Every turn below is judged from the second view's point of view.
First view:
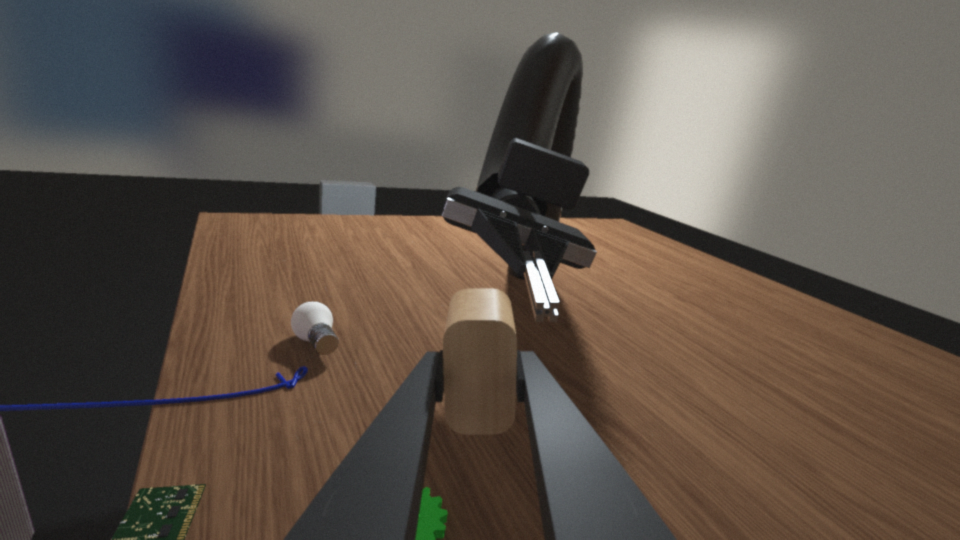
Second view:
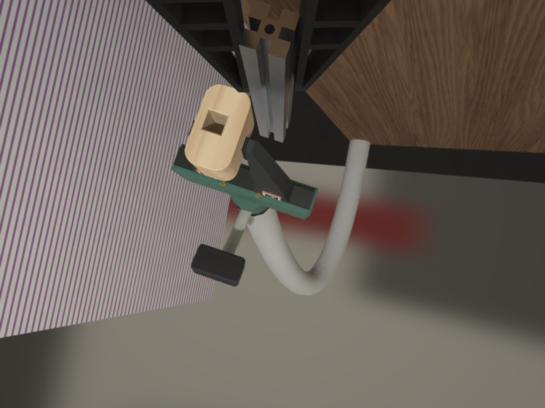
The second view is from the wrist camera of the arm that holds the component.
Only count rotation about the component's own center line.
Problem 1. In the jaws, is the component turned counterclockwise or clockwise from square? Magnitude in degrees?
19° clockwise
